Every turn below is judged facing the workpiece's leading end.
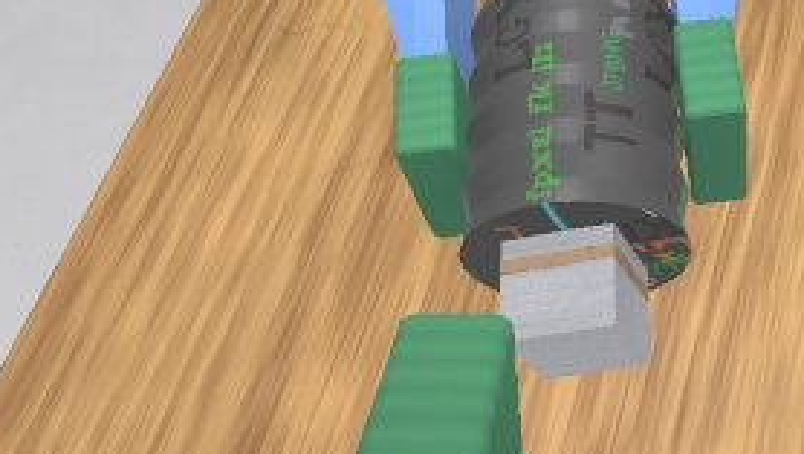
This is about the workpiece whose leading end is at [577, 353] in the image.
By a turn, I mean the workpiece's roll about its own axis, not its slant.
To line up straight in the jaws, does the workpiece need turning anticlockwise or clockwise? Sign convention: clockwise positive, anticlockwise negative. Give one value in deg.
12.5
